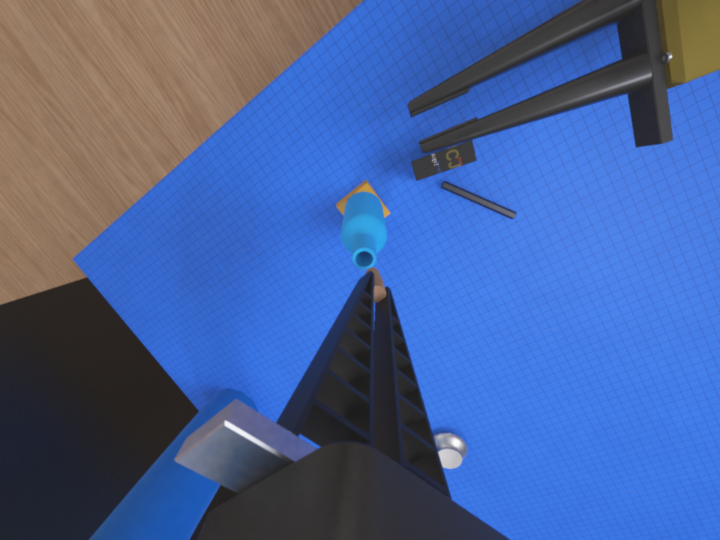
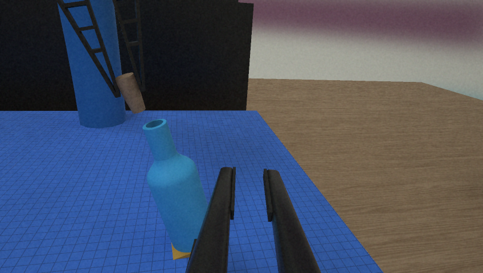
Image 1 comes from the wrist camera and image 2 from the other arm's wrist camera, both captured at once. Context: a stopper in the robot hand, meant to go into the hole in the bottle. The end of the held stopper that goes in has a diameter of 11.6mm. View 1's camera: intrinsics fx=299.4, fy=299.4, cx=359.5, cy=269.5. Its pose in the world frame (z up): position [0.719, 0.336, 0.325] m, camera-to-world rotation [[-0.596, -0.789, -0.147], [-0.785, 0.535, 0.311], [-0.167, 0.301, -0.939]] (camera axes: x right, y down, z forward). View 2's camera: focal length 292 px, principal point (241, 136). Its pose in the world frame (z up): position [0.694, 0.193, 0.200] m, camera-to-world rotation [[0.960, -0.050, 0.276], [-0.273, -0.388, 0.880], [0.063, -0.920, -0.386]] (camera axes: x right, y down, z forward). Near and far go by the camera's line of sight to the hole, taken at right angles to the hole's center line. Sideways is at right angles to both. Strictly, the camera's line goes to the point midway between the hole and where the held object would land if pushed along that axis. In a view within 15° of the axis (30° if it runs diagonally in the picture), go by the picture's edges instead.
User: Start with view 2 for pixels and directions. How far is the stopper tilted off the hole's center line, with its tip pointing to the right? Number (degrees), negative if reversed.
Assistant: 3

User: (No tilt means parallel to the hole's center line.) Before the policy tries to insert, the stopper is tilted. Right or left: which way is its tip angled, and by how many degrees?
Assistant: Right, 3 degrees

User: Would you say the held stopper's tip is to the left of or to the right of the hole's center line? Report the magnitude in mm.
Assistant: 7 mm left

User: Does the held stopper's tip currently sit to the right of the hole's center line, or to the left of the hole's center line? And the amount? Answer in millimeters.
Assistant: 7 mm left
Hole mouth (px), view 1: (364, 259)
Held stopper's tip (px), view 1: (372, 273)
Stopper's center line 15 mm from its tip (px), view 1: (374, 285)
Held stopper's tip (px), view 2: (139, 110)
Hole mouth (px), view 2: (154, 123)
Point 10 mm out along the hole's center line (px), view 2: (149, 110)
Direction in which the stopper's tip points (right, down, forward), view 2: [0.23, 0.85, 0.48]
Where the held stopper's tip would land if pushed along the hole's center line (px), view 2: (145, 127)
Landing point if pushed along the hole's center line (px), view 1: (371, 264)

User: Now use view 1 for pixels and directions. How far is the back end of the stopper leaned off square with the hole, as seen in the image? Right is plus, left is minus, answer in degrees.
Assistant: 3°
